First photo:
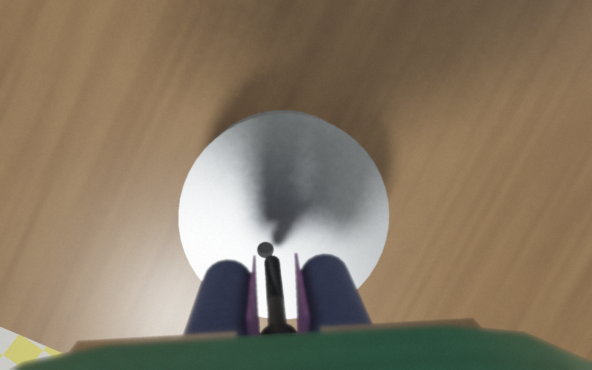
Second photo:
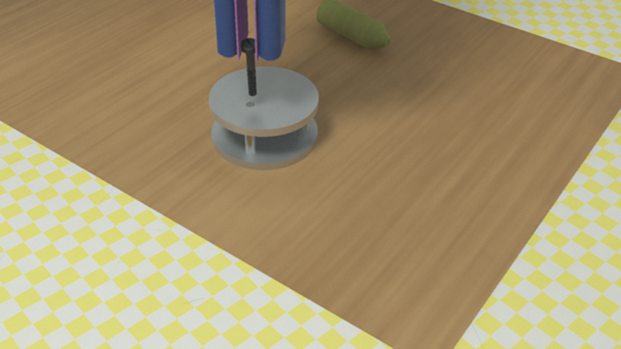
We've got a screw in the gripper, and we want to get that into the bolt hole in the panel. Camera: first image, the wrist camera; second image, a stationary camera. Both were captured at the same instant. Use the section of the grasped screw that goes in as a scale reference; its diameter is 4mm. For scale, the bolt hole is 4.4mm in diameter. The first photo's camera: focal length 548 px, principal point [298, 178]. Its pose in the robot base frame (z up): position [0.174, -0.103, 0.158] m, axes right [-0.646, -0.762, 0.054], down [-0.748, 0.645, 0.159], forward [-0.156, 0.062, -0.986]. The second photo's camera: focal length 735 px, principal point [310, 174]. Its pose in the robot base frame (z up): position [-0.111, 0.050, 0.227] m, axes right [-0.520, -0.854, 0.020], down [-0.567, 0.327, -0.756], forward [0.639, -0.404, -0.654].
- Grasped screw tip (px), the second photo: [252, 93]
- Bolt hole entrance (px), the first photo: [265, 250]
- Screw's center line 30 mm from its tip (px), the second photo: [249, 46]
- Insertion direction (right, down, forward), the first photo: [-0.05, -0.16, 0.99]
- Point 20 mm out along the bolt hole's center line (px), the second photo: [248, 68]
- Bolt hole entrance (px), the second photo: [250, 104]
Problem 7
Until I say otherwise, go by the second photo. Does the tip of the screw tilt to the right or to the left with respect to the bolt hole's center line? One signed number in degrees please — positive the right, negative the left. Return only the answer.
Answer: 1
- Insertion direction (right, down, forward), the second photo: [-0.02, 0.76, 0.65]
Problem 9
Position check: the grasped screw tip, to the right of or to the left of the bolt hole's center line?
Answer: Right
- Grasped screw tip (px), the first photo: [272, 262]
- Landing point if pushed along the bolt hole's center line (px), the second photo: [253, 105]
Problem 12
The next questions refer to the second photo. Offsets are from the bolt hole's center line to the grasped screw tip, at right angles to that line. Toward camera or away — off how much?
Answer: 1.2 mm toward the camera.
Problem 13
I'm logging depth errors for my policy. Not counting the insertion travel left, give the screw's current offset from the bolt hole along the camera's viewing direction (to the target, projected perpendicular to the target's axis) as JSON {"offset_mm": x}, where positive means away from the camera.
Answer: {"offset_mm": -1.2}
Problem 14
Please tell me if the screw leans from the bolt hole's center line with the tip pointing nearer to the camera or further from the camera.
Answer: Further
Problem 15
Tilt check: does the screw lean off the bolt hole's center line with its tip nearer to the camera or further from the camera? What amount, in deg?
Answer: Further, 13 degrees
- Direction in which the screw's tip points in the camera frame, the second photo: [-0.02, 0.59, 0.80]
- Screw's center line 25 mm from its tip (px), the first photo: [277, 326]
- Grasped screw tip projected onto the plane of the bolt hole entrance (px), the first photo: [271, 253]
